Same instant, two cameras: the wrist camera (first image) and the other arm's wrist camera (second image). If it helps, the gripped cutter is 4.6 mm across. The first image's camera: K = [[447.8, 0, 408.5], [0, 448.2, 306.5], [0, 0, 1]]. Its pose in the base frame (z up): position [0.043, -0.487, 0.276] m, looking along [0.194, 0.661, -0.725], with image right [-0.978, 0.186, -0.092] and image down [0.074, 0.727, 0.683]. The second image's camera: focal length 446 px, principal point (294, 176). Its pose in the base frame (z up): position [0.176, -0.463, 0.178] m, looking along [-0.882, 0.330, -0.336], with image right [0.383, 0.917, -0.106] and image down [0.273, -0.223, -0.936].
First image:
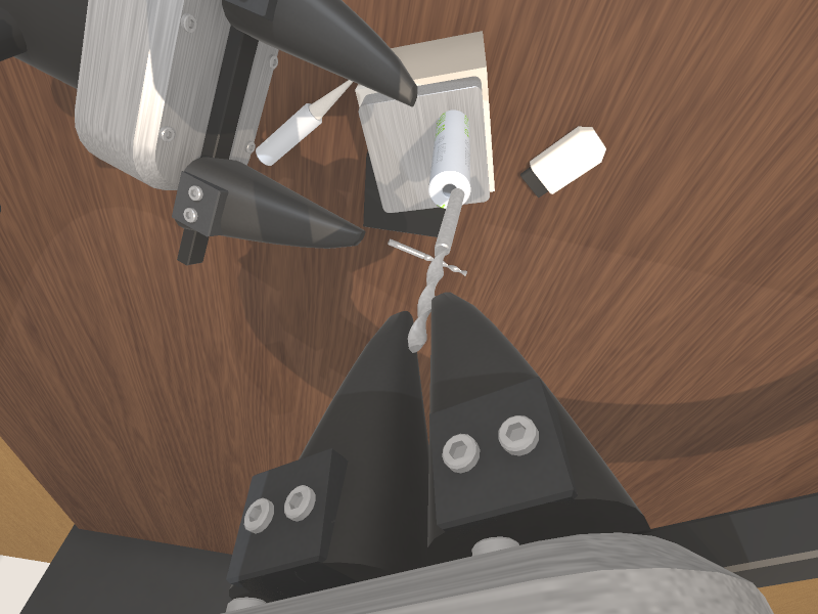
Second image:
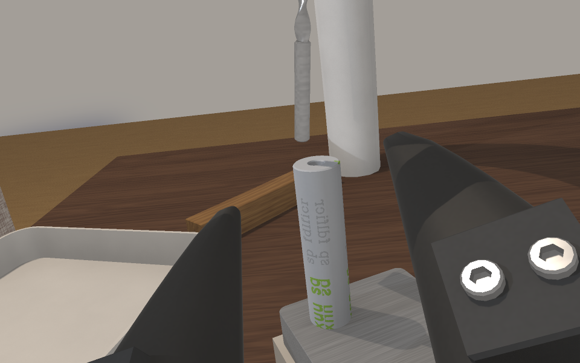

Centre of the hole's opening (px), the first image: (449, 191)
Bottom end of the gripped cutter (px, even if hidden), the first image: (457, 193)
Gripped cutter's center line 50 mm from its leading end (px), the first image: (427, 302)
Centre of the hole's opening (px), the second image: (316, 162)
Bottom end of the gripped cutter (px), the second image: (302, 139)
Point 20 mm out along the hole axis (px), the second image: (310, 97)
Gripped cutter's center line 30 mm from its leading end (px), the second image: (302, 38)
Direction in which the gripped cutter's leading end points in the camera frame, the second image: [0.00, 0.89, 0.45]
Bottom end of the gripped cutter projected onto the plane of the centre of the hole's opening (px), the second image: (304, 161)
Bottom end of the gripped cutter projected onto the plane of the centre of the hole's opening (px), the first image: (458, 183)

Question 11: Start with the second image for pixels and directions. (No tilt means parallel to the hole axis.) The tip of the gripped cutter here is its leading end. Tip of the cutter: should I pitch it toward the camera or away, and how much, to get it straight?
Toward, 7°

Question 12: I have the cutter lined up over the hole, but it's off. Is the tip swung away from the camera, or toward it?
Away from the camera.

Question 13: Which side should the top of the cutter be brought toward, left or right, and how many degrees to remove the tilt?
Left, 6°

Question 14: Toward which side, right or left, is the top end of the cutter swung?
right

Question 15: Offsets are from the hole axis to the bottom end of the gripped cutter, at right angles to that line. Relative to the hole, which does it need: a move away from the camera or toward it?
toward

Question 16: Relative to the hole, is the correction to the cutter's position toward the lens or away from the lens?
Toward the lens

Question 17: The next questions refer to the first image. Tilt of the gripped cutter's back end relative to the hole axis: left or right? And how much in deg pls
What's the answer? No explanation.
Left, 8 degrees

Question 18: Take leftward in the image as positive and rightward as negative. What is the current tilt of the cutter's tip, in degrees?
-8°
